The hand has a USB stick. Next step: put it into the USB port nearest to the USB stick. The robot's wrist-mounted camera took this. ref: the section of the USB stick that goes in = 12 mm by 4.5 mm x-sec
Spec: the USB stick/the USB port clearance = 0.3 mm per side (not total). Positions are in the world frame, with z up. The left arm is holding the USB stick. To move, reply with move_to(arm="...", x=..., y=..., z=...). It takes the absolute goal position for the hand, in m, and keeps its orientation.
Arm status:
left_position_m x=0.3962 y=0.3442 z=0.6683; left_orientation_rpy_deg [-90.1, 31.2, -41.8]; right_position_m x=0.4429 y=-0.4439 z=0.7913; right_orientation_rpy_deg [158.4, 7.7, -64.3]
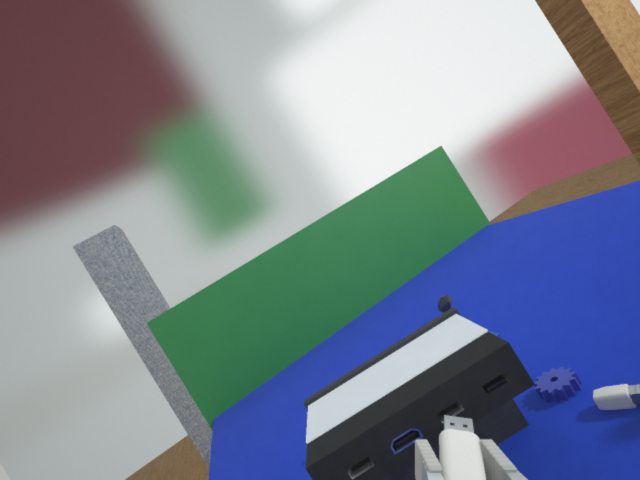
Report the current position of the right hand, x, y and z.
x=0.4429 y=-0.4439 z=0.7913
